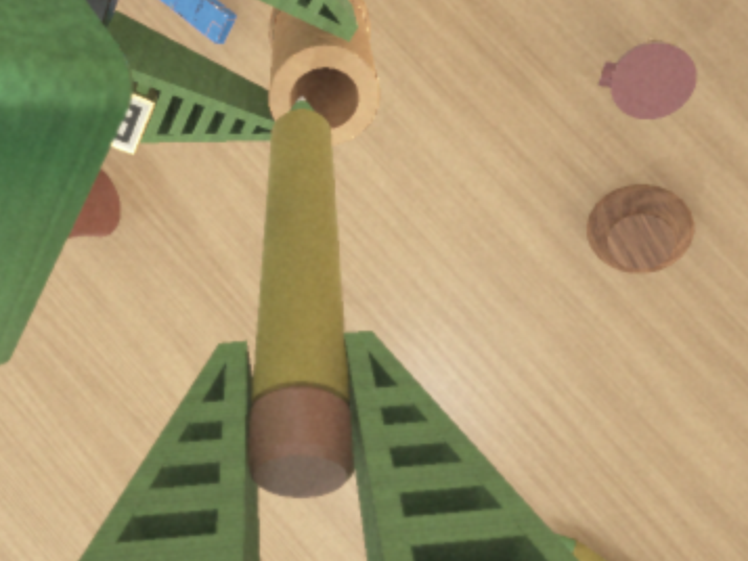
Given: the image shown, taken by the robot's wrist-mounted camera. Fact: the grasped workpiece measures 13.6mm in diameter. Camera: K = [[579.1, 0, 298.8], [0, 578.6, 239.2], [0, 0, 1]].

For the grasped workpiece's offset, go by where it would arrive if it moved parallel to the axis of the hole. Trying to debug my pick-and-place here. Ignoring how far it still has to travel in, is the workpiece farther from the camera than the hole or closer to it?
Closer
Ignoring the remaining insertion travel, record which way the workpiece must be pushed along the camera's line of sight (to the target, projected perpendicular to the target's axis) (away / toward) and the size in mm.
Away, 2.2 mm
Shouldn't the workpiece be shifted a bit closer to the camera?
No
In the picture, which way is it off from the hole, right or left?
left
